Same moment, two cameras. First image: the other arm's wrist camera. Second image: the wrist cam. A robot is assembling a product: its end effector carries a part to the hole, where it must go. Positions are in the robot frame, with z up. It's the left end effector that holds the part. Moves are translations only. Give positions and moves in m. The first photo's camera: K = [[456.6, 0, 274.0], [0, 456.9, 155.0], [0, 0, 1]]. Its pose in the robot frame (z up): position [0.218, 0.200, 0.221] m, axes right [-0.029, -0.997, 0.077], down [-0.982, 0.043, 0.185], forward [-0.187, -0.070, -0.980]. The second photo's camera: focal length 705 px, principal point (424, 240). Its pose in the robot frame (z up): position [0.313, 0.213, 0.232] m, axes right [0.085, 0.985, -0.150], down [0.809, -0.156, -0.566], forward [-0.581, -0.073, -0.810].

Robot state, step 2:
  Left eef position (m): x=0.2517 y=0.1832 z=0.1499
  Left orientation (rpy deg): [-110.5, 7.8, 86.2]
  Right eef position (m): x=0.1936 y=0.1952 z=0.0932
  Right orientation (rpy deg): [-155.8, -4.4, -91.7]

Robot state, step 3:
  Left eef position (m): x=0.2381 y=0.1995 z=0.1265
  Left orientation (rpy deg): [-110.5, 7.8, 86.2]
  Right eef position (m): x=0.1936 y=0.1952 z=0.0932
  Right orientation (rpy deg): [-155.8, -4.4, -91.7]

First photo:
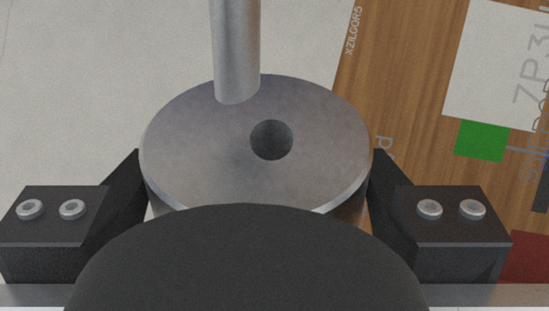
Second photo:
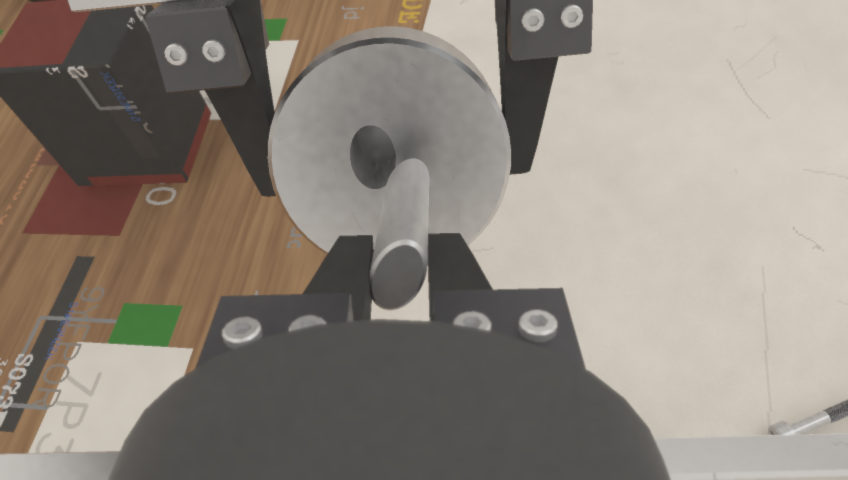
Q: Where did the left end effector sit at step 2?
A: x=0.2517 y=0.1832 z=0.1499

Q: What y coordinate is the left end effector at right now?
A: 0.1995

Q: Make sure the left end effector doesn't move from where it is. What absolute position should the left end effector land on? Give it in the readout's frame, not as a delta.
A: x=0.2381 y=0.1995 z=0.1265
